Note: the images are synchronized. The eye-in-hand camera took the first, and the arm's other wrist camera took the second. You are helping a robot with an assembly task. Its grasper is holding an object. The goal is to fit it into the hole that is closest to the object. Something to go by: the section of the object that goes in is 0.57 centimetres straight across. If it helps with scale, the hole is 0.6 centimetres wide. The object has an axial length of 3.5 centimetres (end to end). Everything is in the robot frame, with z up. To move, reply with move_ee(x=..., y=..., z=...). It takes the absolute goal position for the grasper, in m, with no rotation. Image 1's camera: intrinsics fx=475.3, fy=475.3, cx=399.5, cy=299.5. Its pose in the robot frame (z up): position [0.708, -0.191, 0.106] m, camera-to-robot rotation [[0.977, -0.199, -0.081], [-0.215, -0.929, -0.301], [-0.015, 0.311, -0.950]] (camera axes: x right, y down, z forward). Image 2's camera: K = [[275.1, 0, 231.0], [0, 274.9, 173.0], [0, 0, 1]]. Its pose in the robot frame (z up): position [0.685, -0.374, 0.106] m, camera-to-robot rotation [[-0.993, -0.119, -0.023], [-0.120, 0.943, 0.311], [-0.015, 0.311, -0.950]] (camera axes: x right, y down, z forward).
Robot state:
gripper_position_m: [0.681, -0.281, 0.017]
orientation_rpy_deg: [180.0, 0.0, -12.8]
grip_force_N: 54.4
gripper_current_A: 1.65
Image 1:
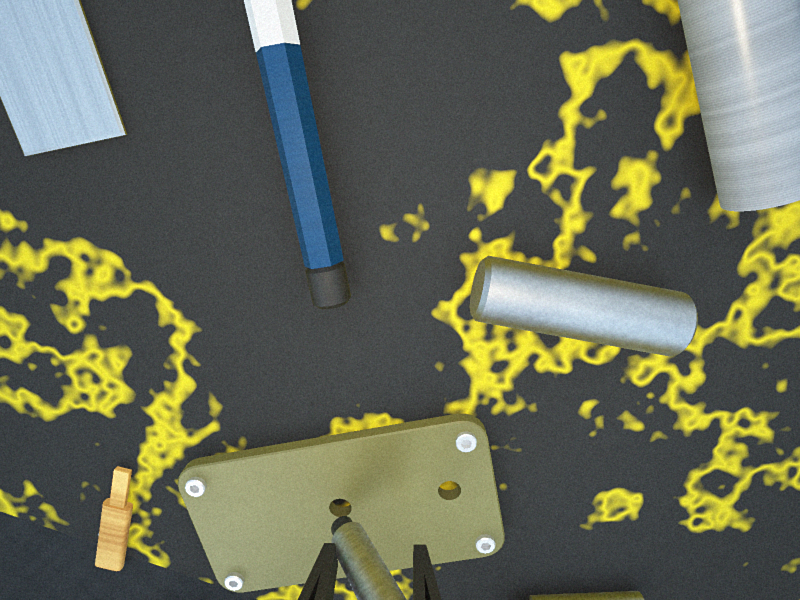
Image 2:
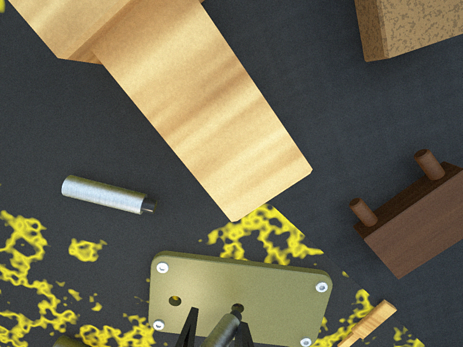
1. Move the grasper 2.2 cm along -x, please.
move_ee(x=0.659, y=-0.281, z=0.017)

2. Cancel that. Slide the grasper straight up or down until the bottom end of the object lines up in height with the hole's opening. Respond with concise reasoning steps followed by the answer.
Now at [0.681, -0.281, 0.017]
Move by [0.000, 0.000, -0.005]
x: 0.681 + 0.000 = 0.681
y: -0.281 + 0.000 = -0.281
z: 0.017 - 0.005 = 0.012
So: move_ee(x=0.681, y=-0.281, z=0.012)
